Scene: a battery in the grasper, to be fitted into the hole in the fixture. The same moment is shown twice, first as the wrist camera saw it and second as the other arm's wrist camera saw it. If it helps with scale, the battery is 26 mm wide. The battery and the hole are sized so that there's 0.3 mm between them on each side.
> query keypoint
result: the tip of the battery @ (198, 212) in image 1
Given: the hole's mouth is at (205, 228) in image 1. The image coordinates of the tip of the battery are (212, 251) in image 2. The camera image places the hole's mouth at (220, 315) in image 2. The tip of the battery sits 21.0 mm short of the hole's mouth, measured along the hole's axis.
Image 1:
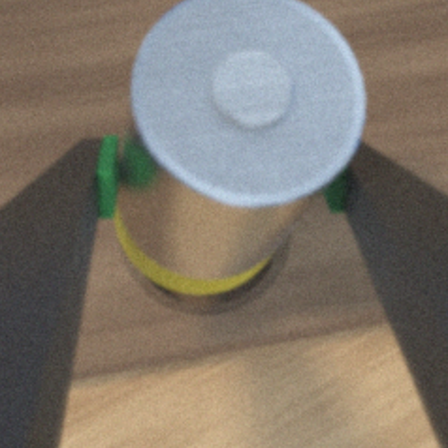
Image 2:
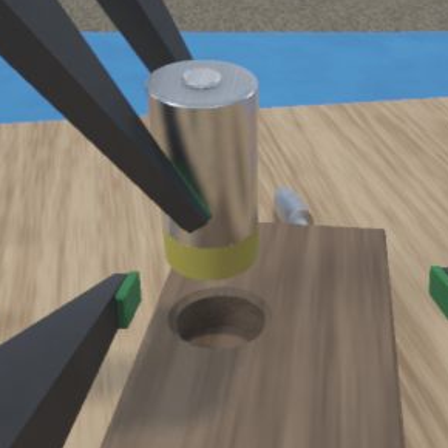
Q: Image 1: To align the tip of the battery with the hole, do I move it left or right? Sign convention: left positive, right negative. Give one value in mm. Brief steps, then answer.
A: Bottom at (198, 212), hole at (205, 228)
Gap along the axis ≈ 21.0 mm
Pushed straight in, it lands at (196, 240)
Its miss has a component of 8.3 px left
Scale that way ≈ 5.72 px/mm
Offset = 8.3 / 5.72 = 1.5 mm
Answer: -1.5
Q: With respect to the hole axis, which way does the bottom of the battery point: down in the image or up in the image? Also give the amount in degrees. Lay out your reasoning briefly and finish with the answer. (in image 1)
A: Bottom at (198, 212)
50 mm back along its center line: (251, 91)
If it were straight, that would be at (203, 103)
The difference has a component of 14.2 px up in the image
At about 8.65 px/mm, that's 14.2 / 8.65 = 1.6 mm
Its rear end leans asin(1.6 / 50) = 2° that way, so its bottom points down in the image
Answer: down, 2 degrees
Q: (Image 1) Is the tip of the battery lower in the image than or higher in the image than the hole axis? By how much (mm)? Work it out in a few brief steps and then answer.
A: Bottom at (198, 212), hole at (205, 228)
Gap along the axis ≈ 21.0 mm
Pushed straight in, it lands at (196, 240)
Its miss has a component of 11.5 px down in the image
Scale that way ≈ 5.57 px/mm
Offset = 11.5 / 5.57 = 2.1 mm
Answer: lower, 2.1 mm
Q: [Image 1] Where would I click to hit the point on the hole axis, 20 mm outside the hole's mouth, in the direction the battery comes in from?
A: (207, 201)
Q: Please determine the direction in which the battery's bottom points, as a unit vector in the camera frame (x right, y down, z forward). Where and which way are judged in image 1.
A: [-0.16, 0.30, 0.94]
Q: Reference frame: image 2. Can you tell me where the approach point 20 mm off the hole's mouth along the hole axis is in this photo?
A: (217, 258)
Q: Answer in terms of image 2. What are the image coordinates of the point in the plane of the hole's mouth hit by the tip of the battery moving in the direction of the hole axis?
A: (215, 311)
